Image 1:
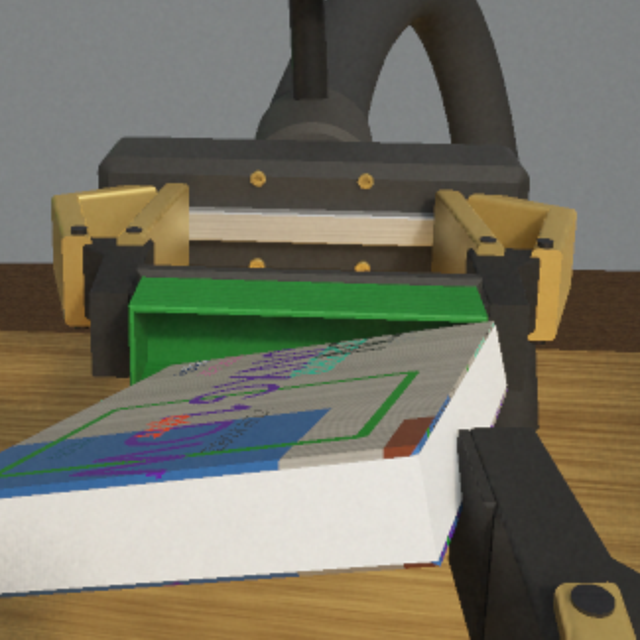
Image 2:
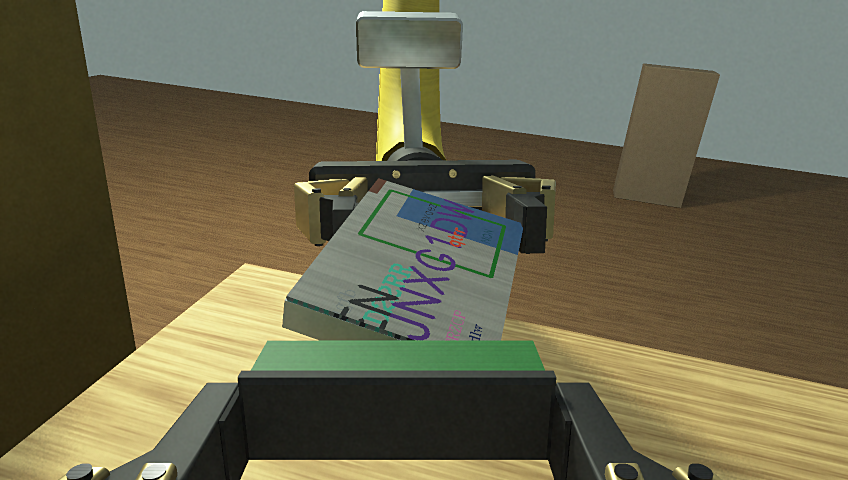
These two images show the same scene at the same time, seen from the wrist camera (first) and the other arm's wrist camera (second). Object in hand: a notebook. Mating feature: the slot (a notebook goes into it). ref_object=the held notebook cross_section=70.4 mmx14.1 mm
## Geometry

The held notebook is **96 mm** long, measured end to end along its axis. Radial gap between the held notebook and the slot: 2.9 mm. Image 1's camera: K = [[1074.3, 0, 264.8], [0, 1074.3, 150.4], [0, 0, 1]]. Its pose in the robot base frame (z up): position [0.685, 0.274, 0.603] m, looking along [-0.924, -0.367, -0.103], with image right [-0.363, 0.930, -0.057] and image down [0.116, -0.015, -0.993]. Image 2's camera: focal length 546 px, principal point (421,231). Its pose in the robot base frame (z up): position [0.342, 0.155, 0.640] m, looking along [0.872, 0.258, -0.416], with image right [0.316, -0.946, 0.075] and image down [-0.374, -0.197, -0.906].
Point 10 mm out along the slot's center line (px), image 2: (401,356)

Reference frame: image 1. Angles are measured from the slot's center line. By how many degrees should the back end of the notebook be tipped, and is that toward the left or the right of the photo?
14.3°, toward the right.

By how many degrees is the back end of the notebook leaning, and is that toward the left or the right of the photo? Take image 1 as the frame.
14.3°, toward the left.
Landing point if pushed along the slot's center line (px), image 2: (381,368)
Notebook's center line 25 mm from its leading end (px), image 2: (405,302)
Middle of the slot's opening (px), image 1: (305,358)

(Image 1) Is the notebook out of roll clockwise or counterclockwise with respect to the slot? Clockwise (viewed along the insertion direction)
Counterclockwise

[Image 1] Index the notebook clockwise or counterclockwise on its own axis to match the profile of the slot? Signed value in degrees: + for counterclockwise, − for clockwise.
-13.8
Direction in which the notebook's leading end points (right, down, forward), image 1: [0.30, 0.00, 0.95]
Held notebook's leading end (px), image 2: (383,349)
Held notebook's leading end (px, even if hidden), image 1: (332,376)
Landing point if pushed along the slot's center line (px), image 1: (332,352)

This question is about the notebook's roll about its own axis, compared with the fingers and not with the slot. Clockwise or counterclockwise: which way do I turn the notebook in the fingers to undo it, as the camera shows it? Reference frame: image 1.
clockwise

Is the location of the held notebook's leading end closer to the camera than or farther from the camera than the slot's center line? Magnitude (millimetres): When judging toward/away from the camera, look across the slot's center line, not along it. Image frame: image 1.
2 mm closer
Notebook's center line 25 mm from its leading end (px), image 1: (301,403)
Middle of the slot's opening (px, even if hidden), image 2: (400,373)
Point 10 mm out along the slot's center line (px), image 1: (304,379)
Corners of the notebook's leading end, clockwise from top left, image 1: (176,368), (492,325), (504,385), (186,423)

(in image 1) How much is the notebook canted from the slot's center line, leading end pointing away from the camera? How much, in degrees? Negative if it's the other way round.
13.6

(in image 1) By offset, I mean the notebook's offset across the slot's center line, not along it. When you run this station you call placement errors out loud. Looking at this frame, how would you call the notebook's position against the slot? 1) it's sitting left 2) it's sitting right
2

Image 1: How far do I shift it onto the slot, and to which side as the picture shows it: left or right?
6 mm to the left

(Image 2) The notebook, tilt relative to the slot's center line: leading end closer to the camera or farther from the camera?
Farther
